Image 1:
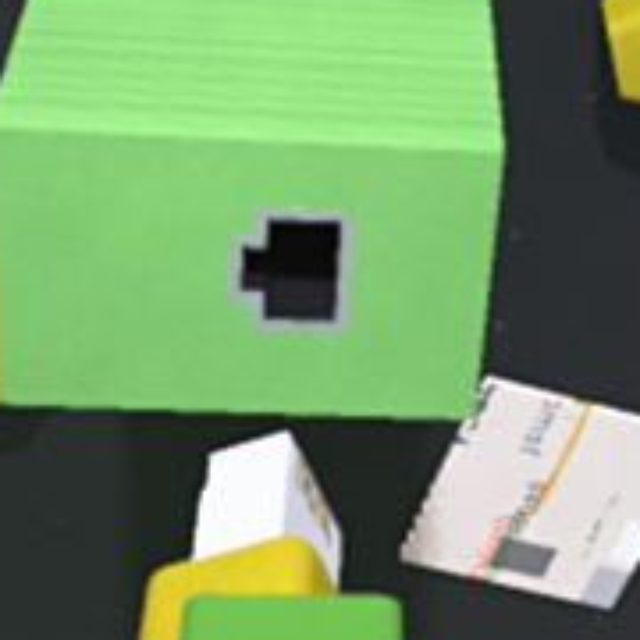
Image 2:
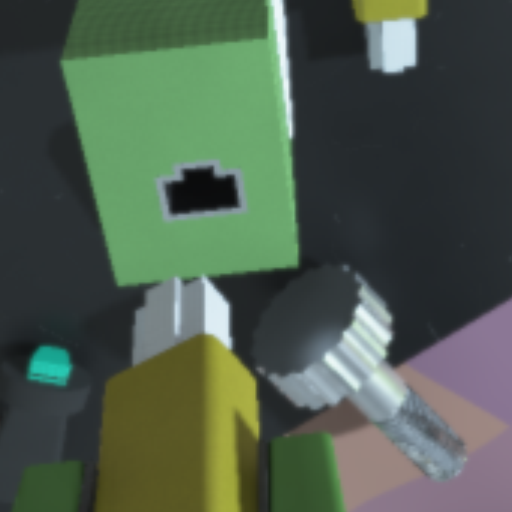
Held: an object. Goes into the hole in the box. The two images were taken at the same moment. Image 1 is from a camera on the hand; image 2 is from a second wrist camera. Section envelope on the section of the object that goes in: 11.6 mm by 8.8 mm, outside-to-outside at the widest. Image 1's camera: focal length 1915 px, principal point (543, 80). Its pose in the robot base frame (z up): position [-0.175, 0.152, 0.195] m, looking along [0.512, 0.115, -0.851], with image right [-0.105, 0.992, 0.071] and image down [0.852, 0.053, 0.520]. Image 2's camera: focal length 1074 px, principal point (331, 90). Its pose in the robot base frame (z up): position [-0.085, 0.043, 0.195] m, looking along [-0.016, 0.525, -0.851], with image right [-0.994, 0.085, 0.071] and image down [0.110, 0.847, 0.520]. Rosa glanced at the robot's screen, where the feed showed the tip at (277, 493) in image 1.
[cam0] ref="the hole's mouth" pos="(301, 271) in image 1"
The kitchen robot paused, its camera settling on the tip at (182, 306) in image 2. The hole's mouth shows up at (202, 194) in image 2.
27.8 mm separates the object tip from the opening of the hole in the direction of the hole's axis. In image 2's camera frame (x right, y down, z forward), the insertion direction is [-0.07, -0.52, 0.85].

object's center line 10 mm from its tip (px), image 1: (270, 579)
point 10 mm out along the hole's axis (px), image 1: (297, 338)
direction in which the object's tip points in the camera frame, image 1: [-0.06, -0.48, 0.87]
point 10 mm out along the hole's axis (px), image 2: (200, 232)
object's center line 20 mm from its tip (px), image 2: (181, 411)
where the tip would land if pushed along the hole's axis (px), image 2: (190, 191)
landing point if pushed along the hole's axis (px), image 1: (291, 286)

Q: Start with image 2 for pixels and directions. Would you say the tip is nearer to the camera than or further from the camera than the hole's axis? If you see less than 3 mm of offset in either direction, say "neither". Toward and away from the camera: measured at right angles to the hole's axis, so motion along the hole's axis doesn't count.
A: neither

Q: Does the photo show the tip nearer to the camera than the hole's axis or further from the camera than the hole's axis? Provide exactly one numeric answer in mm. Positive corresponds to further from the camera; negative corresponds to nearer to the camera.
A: -0.5

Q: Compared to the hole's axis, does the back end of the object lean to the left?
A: no

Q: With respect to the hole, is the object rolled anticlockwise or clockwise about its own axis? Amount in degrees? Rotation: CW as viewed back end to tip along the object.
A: 24 degrees anticlockwise

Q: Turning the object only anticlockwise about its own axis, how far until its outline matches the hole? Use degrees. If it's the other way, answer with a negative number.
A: -24

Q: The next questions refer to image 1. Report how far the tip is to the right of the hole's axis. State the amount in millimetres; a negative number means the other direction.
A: -0.9

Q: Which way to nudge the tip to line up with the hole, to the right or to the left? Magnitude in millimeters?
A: 0.9 mm right
